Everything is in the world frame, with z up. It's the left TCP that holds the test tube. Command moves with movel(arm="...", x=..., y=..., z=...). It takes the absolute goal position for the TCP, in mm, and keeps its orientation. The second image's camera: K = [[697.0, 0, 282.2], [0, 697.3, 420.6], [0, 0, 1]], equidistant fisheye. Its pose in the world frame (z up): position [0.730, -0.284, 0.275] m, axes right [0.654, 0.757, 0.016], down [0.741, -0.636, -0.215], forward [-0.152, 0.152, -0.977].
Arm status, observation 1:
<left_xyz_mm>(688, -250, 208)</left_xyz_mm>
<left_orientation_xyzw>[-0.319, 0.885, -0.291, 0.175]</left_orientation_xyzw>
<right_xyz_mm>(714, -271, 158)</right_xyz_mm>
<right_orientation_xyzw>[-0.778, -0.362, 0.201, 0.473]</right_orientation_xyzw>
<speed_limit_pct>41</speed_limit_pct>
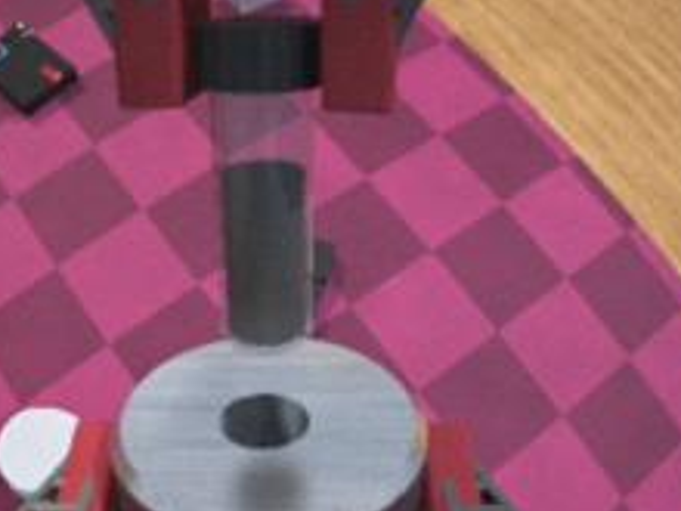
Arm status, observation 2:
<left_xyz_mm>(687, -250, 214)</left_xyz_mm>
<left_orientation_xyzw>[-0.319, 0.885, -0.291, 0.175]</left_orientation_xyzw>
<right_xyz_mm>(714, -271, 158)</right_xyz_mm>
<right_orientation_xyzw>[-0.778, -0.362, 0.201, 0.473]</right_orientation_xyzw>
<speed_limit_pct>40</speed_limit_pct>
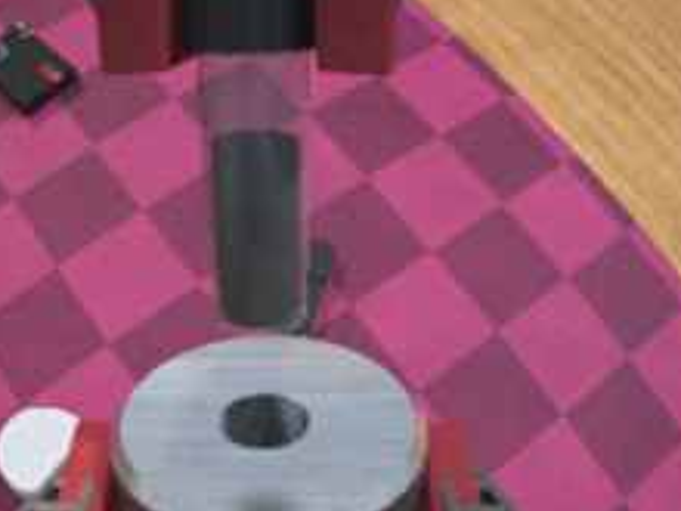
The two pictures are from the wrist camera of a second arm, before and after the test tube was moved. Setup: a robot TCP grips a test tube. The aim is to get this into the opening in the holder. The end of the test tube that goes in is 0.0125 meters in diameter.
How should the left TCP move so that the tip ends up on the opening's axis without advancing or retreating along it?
movel(arm="left", x=686, y=-249, z=213)
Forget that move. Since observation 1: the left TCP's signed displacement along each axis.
(-1, 0, 6)
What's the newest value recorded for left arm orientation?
[-0.319, 0.885, -0.291, 0.175]
